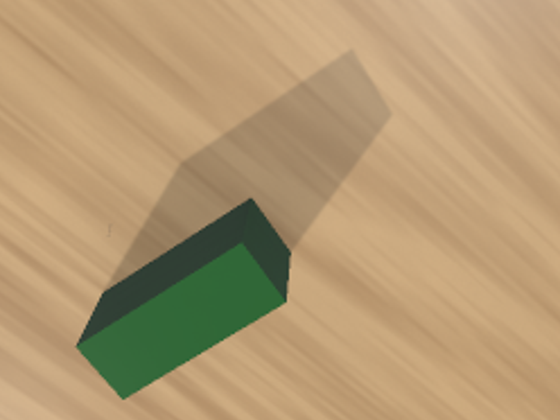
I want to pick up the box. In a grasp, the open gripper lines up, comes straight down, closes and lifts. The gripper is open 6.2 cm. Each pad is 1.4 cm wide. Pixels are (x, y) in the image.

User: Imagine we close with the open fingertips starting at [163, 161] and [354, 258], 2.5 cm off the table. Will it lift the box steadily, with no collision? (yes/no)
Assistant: no
